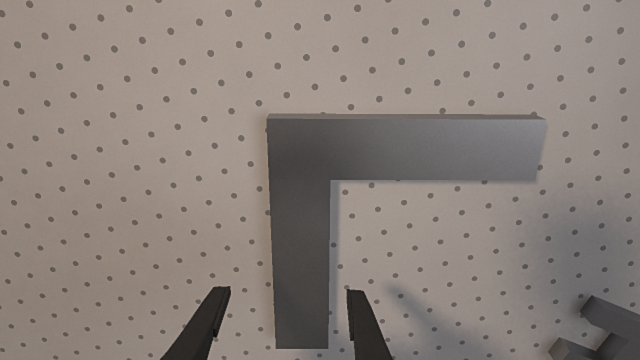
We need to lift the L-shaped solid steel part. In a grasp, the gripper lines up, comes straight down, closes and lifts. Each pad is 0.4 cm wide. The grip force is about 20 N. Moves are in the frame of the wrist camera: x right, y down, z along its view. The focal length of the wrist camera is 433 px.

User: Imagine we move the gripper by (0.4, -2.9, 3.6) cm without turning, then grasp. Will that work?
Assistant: Yes

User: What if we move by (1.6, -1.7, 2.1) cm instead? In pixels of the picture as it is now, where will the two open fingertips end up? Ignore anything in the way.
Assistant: (276, 239) and (379, 242)

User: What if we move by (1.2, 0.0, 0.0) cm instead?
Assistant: (262, 290) and (377, 293)

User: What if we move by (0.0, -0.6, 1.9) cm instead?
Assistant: (239, 266) and (343, 268)
